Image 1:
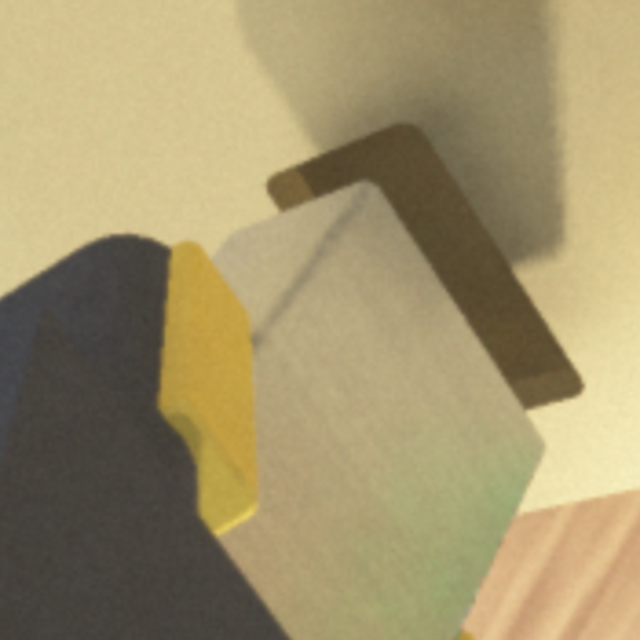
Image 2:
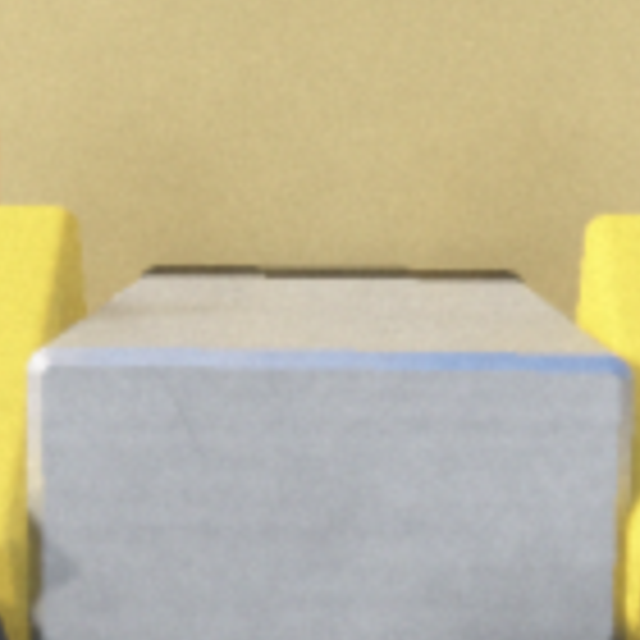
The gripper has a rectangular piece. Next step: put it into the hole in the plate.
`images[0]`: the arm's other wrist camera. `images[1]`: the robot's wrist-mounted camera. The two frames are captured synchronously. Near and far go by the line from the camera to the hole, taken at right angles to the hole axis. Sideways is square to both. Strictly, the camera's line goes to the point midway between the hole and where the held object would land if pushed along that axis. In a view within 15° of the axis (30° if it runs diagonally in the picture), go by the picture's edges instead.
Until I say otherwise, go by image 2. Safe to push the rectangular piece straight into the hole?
Yes. It's lined up and straight, so push it straight in.
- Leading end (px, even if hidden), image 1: (389, 337)
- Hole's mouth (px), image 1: (423, 285)
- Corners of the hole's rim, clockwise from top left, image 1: (257, 180), (413, 116), (592, 393), (431, 435)
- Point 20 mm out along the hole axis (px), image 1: (339, 420)
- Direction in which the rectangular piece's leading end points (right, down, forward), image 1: [0.44, -0.52, 0.73]
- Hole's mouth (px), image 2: (331, 383)
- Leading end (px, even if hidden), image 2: (331, 391)
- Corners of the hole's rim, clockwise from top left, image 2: (136, 264), (529, 270), (523, 499), (136, 494)
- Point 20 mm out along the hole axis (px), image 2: (330, 413)
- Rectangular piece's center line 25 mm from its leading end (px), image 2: (330, 435)
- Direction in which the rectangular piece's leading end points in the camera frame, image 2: [-0.01, -0.14, 0.99]
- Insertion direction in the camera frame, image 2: [-0.01, -0.14, 0.99]
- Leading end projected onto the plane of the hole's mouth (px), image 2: (331, 380)
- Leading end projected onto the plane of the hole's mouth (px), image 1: (421, 286)
